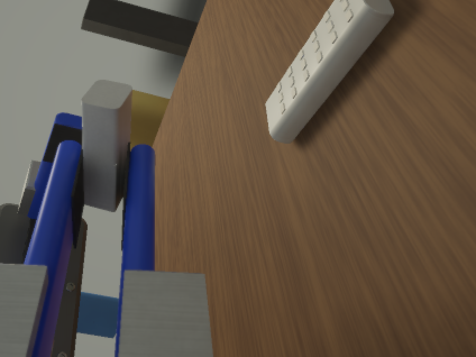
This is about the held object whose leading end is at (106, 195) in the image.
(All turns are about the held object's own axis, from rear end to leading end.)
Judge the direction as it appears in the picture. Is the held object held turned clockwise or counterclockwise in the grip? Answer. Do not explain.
Clockwise
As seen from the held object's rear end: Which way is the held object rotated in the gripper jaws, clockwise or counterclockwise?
Clockwise
